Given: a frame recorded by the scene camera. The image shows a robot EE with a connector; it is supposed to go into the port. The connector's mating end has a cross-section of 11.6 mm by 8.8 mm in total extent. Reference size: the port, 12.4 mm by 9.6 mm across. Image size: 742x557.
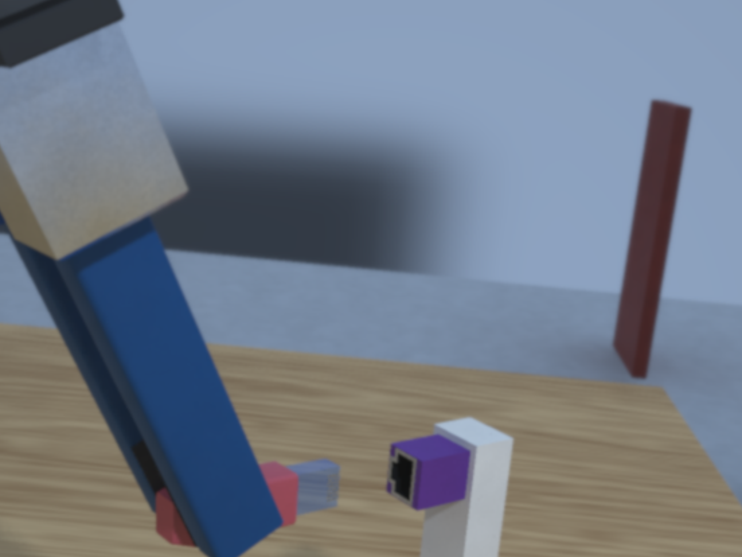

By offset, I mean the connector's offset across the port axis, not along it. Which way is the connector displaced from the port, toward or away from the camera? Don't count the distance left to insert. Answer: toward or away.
toward
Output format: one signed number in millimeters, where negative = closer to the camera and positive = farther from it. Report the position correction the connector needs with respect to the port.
1.8
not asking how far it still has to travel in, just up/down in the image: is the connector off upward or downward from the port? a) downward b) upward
b
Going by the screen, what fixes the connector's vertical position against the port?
Bring it lower
